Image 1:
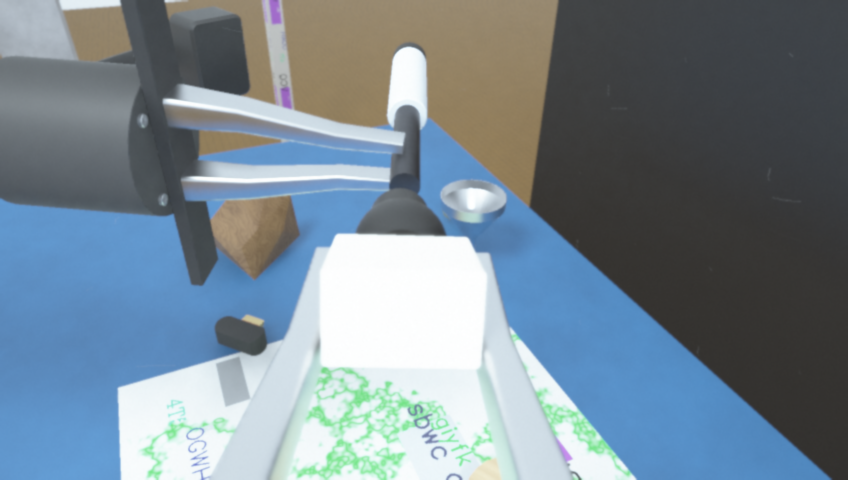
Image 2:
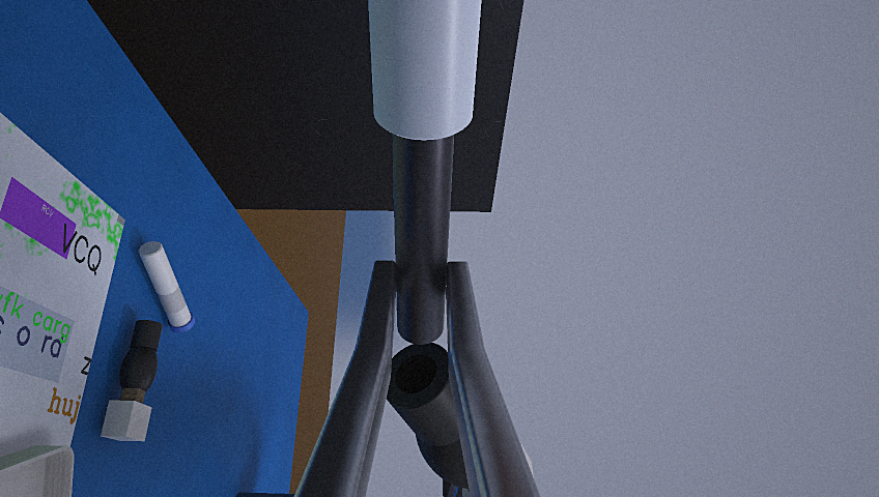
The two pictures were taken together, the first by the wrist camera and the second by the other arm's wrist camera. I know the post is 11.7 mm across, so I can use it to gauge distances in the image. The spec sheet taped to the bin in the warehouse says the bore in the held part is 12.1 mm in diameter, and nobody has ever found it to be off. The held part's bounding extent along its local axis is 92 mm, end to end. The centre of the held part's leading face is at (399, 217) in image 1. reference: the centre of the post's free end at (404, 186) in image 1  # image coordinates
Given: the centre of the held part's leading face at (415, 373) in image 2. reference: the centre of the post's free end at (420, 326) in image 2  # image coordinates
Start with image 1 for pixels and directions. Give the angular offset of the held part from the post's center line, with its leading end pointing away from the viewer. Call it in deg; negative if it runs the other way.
23

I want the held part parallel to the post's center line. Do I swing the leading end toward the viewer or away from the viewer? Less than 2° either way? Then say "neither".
Toward

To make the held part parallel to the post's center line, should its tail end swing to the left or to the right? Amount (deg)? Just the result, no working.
1° left

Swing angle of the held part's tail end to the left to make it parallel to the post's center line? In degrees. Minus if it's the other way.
1

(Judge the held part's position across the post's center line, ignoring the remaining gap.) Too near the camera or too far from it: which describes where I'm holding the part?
Too far from it.
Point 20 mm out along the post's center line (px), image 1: (403, 217)
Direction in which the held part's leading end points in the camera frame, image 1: [-0.05, -0.24, 0.97]
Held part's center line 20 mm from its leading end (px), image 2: (441, 409)
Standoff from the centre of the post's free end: 18.6 mm
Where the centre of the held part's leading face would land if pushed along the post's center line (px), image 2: (415, 329)
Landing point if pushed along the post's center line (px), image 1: (401, 189)

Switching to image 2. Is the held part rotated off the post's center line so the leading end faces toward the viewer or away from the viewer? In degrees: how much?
1° toward

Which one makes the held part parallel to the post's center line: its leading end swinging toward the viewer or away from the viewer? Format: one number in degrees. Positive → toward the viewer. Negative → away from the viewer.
-1
